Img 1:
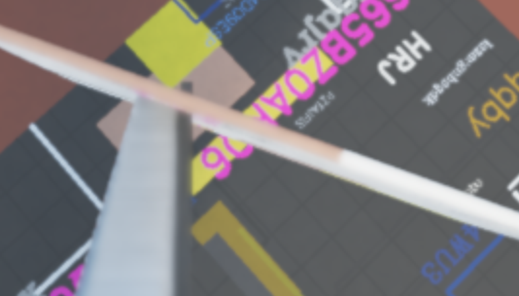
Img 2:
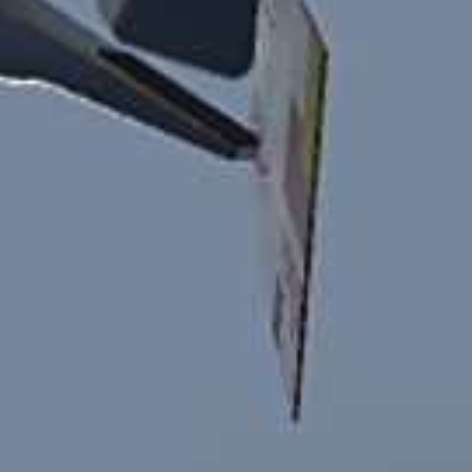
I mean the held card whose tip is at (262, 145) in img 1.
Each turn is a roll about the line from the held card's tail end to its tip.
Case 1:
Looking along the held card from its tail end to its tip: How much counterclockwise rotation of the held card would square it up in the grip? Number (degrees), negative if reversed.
+19
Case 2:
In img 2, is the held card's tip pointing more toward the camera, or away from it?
toward
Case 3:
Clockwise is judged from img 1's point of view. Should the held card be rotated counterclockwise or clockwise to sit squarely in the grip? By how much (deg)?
counterclockwise, 19°
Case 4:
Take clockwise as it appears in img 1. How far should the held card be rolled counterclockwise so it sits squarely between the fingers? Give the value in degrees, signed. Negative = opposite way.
+19
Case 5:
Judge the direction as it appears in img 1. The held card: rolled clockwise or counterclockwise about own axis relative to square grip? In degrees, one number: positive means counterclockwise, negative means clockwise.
-19
